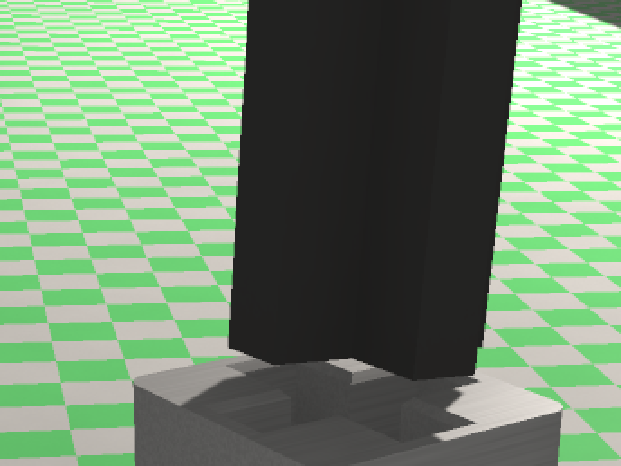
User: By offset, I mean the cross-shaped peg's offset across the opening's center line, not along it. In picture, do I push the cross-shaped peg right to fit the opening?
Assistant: No

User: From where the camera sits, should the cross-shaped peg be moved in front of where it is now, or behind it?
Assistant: in front

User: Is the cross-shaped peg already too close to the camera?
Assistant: No

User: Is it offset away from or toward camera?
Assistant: Away

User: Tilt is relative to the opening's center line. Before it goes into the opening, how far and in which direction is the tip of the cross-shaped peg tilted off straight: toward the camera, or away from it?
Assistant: 4.8° toward the camera

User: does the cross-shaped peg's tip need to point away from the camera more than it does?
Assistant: yes

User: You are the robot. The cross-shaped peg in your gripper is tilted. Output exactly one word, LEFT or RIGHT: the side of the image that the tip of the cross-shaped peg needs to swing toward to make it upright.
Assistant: RIGHT

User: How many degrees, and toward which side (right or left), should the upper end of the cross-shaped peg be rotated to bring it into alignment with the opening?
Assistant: 2.9° to the left

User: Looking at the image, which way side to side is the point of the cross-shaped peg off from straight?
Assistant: Left
